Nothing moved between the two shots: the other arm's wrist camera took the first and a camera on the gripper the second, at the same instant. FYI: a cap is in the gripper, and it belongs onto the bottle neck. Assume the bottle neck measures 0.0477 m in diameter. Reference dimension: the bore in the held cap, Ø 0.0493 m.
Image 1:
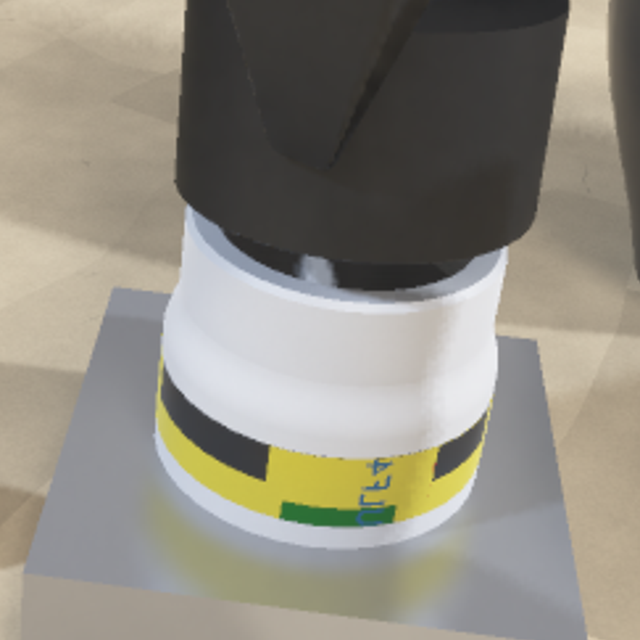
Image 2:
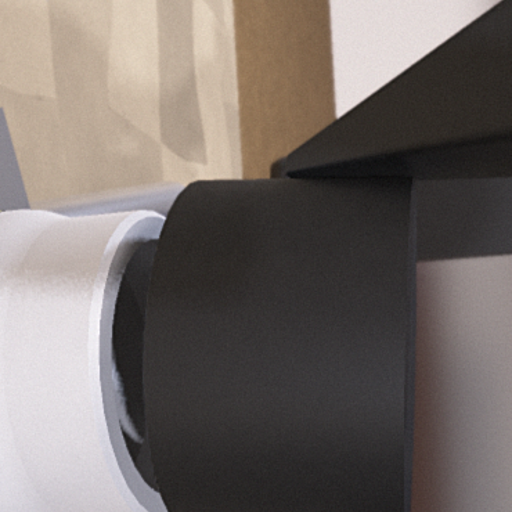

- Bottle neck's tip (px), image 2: (170,366)
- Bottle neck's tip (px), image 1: (346,221)
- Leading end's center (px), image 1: (353,189)
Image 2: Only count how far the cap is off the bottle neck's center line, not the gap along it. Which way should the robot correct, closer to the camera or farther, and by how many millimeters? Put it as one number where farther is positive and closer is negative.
+0.8 mm
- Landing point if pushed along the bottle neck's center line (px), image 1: (348,226)
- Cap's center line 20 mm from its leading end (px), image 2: (337,359)
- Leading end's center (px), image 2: (205,356)
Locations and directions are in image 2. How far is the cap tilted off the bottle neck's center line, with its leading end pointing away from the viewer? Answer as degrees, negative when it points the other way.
-3
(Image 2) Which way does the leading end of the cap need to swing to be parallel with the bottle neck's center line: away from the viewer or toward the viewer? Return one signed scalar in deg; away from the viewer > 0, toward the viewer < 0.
+3
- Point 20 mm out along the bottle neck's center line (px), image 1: (364,96)
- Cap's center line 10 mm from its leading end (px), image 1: (361,124)
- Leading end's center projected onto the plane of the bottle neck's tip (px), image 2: (168,358)
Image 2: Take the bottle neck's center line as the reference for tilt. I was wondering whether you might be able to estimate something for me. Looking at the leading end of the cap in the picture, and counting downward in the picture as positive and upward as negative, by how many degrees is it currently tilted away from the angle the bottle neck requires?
-4°
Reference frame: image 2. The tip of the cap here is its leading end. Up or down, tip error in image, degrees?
Up 4°
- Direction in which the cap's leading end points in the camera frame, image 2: [-0.99, -0.02, 0.15]
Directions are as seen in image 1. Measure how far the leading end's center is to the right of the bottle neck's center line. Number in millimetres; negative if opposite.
+0.3
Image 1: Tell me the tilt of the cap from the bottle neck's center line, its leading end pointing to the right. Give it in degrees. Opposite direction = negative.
+2
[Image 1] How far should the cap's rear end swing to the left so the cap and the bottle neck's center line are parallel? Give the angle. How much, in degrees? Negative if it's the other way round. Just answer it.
-2
